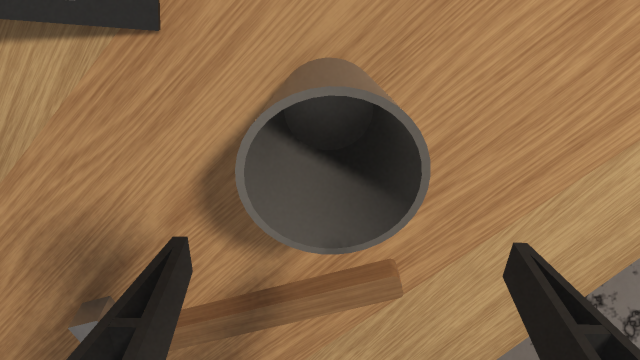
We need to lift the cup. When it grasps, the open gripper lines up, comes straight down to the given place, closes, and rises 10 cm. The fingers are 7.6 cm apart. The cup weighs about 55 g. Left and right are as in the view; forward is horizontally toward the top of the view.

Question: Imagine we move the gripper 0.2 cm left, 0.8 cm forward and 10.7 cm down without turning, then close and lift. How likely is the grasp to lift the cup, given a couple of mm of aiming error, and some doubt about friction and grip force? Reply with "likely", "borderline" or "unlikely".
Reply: borderline
